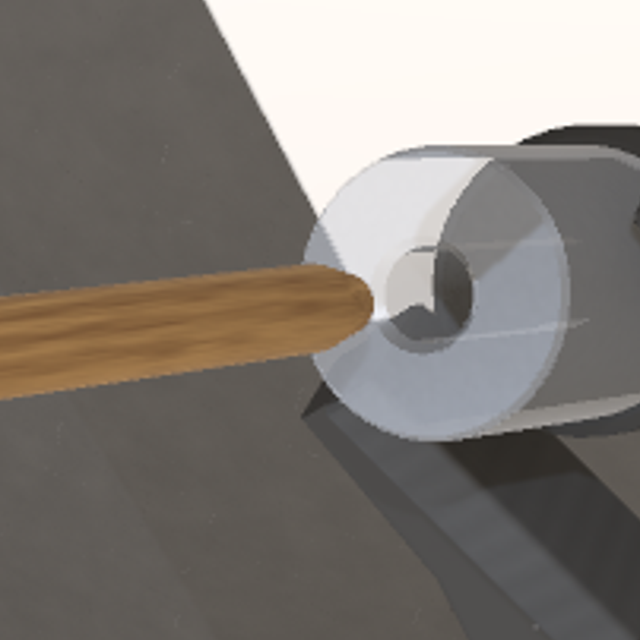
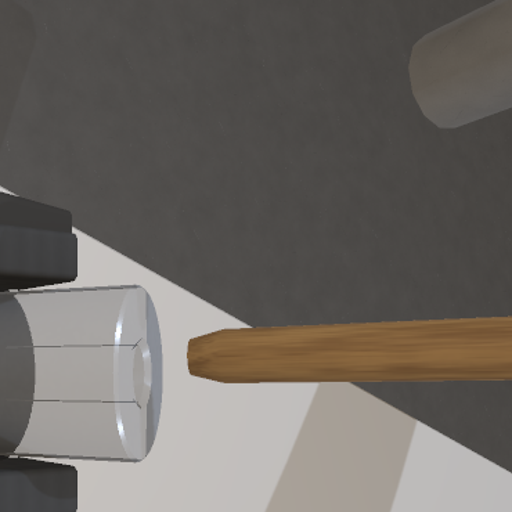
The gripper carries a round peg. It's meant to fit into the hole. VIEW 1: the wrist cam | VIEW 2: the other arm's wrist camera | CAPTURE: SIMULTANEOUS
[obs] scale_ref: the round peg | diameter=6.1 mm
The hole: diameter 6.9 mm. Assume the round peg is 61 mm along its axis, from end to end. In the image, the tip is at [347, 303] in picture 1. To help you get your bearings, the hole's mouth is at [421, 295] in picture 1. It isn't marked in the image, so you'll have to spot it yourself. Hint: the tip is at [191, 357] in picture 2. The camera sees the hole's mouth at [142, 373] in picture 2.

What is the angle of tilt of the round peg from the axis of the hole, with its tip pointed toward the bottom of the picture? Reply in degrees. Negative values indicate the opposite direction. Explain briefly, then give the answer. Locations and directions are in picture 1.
Tip at [347, 303]
30 mm back along its center line: [30, 344]
If it were straight, that would be at [31, 330]
The difference has a component of 13.8 px toward the bottom of the picture
At about 16.59 px/mm, that's 13.8 / 16.59 = 0.8 mm
Its back end leans asin(0.8 / 30) = 2° that way, so its tip points toward the top of the picture
Answer: -2
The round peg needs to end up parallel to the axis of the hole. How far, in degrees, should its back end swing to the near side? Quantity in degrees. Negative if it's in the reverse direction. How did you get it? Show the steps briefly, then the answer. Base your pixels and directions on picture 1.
If it were straight, the round peg would be seen about 36° from end-on
It's seen about 36° from end-on
Its back end leans 36 - 36 = 0°
Answer: 0
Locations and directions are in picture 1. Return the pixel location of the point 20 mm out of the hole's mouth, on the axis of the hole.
[230, 311]
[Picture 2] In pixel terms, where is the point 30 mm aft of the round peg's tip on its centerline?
[507, 348]
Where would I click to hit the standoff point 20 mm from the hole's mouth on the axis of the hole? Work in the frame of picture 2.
[330, 373]
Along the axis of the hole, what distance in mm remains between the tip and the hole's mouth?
5.4 mm
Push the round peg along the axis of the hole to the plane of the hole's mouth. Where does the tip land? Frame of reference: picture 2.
[144, 357]
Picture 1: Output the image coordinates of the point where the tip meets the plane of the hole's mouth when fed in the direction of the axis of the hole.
[395, 299]
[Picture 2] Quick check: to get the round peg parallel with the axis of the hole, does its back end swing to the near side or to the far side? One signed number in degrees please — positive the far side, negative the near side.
1
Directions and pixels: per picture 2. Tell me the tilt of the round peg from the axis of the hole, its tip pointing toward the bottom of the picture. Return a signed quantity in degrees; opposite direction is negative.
1
